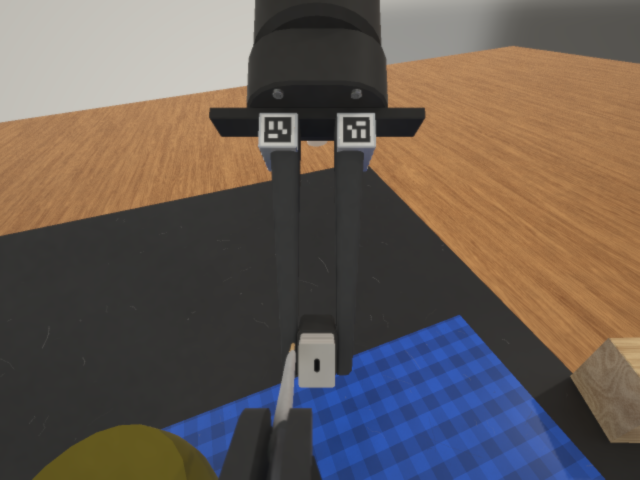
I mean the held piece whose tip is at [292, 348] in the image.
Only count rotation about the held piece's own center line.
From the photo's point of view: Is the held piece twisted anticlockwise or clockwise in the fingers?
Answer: clockwise
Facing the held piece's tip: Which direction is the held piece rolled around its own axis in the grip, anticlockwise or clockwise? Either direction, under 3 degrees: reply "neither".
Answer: anticlockwise
